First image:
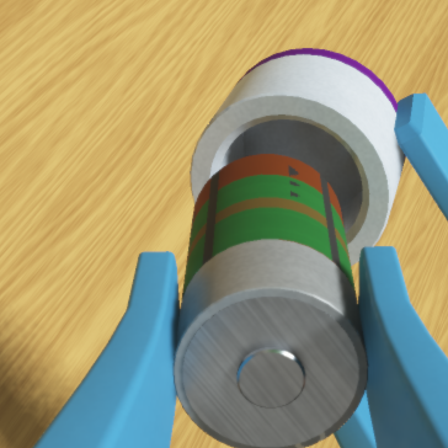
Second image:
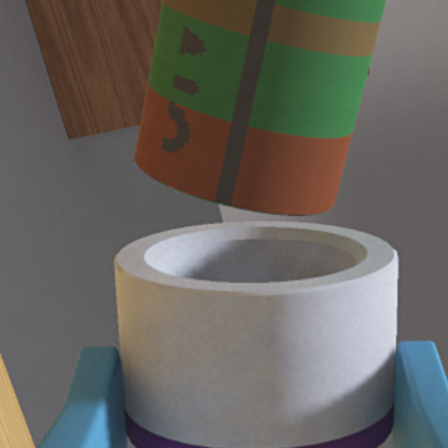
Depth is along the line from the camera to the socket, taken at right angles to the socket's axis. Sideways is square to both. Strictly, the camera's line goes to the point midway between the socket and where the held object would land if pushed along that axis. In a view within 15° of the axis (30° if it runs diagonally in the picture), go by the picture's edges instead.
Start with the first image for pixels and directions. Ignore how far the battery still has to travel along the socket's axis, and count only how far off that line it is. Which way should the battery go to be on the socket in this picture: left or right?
right

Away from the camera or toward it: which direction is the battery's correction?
Toward the camera.

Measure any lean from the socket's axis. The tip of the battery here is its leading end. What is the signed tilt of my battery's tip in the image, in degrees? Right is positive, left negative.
-10.7°

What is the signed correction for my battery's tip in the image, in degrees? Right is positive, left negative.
10.7°

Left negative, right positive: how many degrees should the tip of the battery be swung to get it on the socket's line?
10.7°

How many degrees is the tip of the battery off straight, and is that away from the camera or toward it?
9.6°, away from the camera

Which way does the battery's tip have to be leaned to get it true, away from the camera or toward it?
Toward
